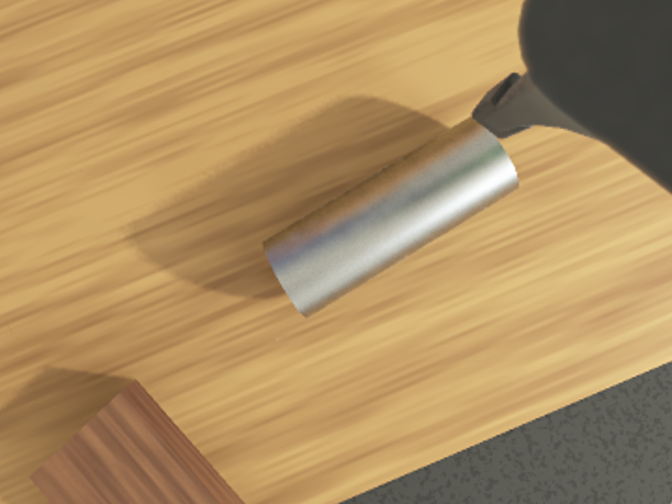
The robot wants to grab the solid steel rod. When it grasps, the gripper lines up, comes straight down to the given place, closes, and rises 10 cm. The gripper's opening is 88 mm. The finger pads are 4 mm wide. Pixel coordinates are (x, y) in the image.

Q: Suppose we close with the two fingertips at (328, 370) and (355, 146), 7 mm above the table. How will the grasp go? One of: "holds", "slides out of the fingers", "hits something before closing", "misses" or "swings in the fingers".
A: swings in the fingers
